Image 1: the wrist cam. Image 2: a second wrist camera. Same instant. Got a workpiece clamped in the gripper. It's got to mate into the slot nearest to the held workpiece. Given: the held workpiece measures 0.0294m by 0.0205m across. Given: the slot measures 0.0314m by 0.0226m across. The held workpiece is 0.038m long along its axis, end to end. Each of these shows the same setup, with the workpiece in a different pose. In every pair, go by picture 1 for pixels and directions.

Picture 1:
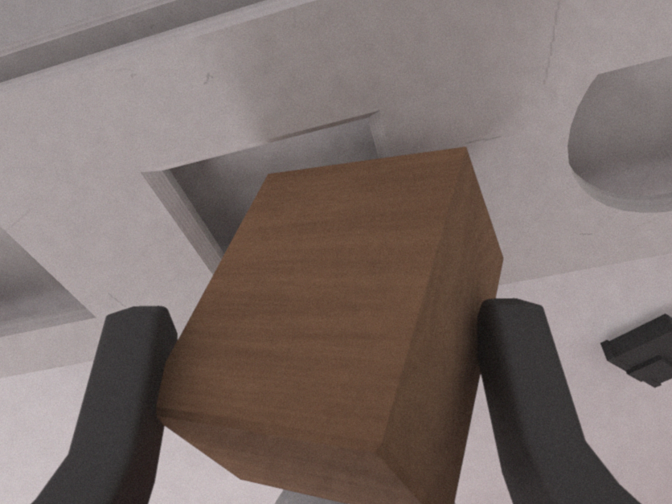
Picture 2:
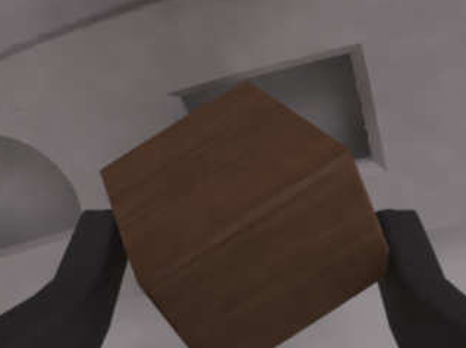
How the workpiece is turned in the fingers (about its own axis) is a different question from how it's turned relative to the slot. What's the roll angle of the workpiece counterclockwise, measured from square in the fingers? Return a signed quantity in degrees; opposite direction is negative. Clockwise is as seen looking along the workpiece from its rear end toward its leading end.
26
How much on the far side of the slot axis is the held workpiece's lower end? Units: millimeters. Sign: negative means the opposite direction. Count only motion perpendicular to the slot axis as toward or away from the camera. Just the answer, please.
-4.1
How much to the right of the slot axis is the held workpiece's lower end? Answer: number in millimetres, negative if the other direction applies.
14.8
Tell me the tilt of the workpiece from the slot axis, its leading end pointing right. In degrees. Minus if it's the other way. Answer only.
20
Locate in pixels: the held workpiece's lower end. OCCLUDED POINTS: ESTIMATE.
(386, 212)
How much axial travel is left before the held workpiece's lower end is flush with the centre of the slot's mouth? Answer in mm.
5.4 mm

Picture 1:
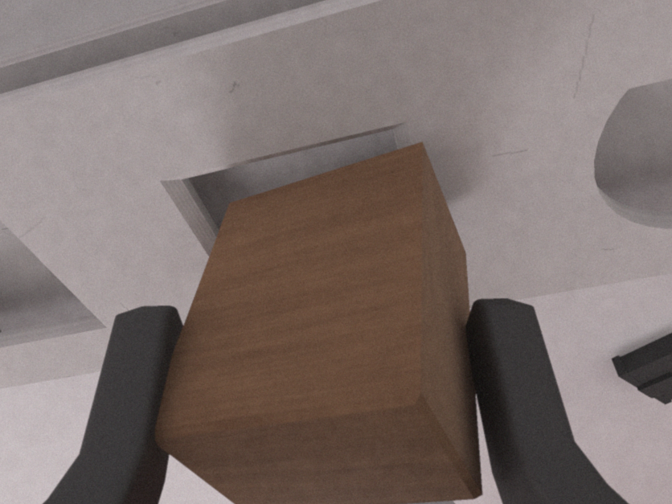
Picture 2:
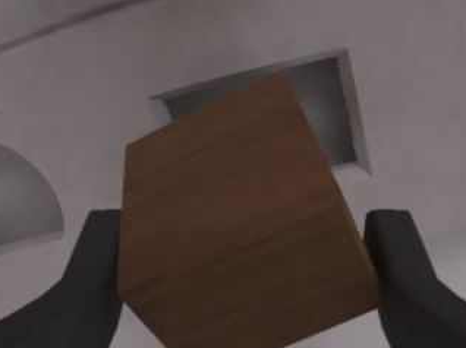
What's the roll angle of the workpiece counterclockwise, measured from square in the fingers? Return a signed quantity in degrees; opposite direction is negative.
25
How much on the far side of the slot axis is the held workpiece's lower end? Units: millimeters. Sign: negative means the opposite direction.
-1.4
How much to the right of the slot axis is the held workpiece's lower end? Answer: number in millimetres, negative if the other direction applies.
6.4
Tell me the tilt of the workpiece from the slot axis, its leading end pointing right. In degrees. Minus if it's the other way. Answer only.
7
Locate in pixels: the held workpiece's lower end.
(349, 224)
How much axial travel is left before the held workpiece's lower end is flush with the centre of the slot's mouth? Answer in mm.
2.4 mm

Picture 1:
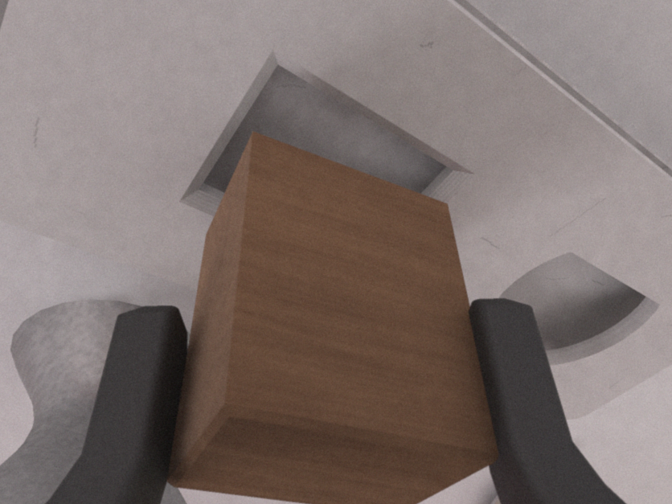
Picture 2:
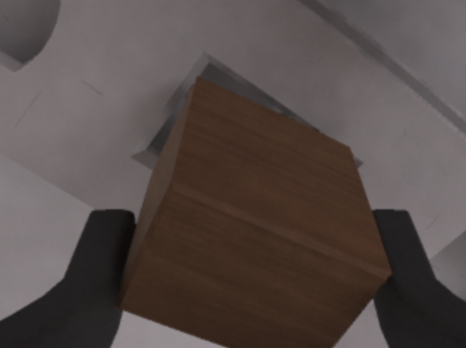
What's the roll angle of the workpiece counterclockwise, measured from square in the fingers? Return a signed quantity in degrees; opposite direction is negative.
-26
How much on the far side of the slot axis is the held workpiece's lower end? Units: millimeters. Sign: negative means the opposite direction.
2.2
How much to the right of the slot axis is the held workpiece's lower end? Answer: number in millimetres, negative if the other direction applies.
-1.5
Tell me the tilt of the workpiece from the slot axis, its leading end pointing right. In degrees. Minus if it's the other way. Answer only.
6
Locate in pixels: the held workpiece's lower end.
(323, 216)
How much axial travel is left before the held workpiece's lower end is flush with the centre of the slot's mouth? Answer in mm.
3.6 mm

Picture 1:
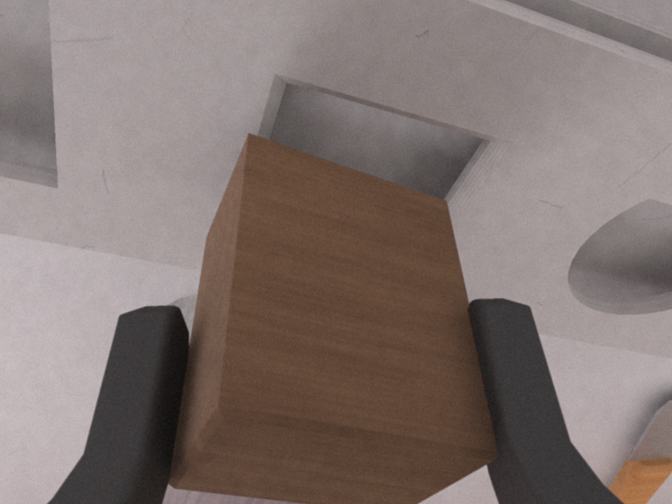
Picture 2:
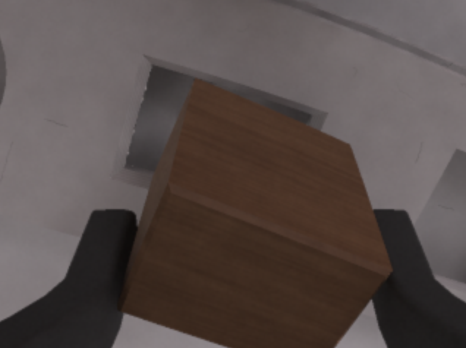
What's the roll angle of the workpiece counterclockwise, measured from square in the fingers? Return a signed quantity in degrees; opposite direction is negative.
-25
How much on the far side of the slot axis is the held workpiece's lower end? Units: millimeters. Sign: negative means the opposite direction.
0.3
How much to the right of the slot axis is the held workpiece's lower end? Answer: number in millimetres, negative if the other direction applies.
-6.7
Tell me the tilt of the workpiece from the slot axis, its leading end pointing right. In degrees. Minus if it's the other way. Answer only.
0
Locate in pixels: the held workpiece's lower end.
(323, 216)
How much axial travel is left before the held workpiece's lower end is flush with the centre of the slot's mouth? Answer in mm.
6.8 mm

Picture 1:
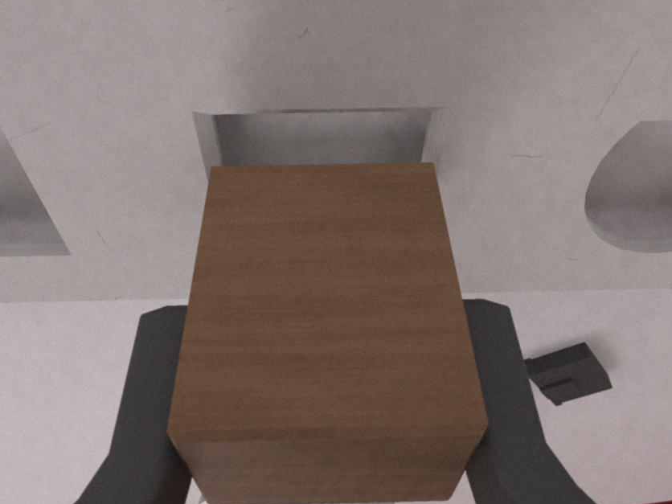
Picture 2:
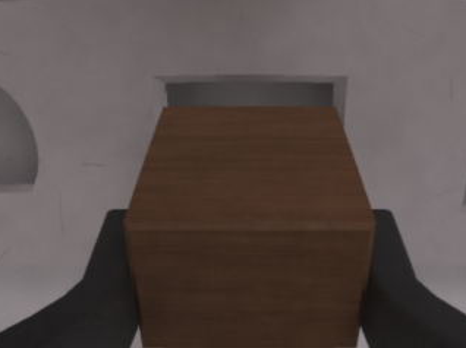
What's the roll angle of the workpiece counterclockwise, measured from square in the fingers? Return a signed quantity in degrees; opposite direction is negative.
0
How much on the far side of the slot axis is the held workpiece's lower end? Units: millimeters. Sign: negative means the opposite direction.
0.0
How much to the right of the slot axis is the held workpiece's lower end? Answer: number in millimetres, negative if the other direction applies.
0.0
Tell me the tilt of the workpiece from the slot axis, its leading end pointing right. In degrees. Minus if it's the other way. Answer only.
0
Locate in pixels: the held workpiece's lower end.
(323, 216)
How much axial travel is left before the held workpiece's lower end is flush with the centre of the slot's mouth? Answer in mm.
7.3 mm
